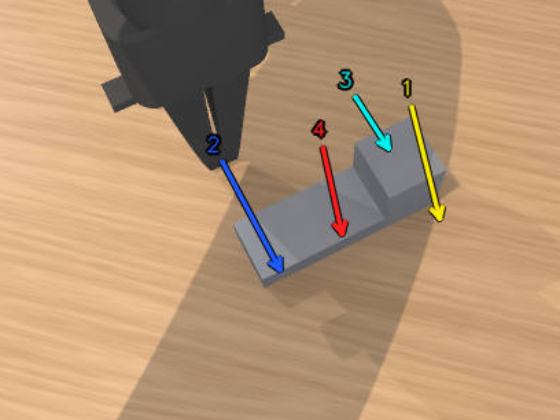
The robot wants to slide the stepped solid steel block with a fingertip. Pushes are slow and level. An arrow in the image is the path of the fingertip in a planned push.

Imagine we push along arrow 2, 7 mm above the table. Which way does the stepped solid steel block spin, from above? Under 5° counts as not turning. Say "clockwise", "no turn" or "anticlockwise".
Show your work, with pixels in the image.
The push goes from (222, 161) to (280, 270).
In the image, it goes mostly down.
The center of mass is at (358, 196). Projected to the push's height, it's at (357, 203).
The push's line passes left of the center of mass.
Pushing down, left of the center of mass, turns it counterclockwise.
Answer: anticlockwise
